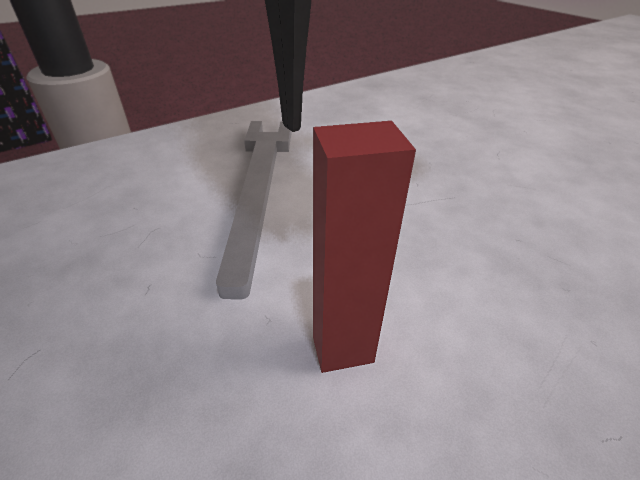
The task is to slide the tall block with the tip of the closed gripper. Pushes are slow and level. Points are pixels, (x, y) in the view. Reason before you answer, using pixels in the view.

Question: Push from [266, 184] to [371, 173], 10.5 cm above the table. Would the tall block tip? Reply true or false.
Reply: Center of mass: [350, 269]
The push is 10.5 cm up, and the edge of the base is 1.4 cm past the center of mass.
Tipping takes table friction over about 0.1, and most tables have more.
Answer: true
